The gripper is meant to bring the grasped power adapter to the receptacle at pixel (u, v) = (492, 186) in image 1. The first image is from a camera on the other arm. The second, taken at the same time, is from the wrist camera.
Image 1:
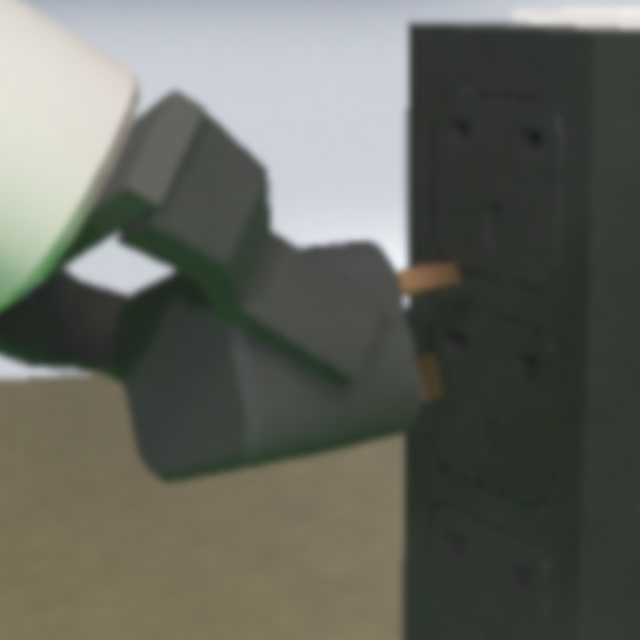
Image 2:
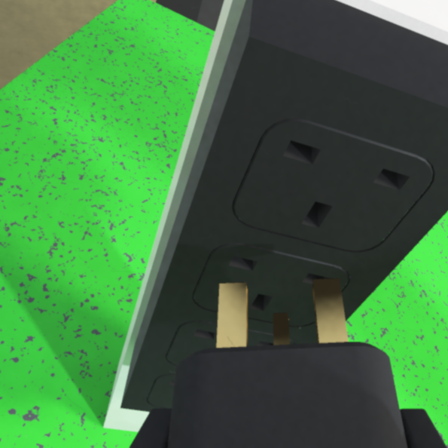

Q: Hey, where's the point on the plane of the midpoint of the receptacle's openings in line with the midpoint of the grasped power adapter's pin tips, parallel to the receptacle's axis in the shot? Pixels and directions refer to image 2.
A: (280, 261)
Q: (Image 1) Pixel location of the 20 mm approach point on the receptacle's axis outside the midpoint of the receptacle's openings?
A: (405, 193)
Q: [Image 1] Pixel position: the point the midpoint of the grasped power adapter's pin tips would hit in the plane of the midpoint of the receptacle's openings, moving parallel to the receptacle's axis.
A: (485, 329)
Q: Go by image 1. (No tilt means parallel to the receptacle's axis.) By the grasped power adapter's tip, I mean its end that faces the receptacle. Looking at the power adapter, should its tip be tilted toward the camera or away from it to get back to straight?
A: toward
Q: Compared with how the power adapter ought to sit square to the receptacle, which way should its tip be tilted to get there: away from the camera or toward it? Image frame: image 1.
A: Toward it
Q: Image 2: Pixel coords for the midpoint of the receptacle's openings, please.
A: (329, 194)
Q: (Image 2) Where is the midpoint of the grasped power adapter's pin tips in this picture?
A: (280, 304)
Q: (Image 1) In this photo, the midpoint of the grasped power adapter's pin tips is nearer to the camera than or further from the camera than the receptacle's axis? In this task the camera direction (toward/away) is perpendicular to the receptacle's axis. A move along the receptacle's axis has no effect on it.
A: further
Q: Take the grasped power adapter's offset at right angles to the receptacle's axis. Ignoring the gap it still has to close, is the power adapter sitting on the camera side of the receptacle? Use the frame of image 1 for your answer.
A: No
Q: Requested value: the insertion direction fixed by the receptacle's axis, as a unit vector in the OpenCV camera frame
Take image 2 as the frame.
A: [0.00, -0.74, 0.67]
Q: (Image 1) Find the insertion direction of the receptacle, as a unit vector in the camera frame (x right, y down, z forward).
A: [0.83, -0.07, 0.55]
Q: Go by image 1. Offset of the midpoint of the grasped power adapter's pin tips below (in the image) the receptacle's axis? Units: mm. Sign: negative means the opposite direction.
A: 27.2
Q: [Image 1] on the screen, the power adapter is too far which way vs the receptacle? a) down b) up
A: a
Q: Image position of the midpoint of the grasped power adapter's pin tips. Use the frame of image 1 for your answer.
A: (426, 337)
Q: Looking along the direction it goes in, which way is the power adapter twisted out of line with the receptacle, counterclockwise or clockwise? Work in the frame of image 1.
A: It's twisted 21° counterclockwise out of line.
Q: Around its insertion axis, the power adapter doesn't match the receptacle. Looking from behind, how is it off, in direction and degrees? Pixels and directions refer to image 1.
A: Counter-clockwise by 21°
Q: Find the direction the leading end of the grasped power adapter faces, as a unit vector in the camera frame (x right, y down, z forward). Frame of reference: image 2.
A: [-0.05, -0.76, 0.65]
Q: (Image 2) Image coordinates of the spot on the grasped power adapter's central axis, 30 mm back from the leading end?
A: (285, 426)
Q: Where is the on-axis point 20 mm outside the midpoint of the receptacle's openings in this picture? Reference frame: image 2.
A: (335, 263)
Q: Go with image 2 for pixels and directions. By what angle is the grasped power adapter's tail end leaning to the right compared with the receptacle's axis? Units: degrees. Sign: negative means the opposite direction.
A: 3
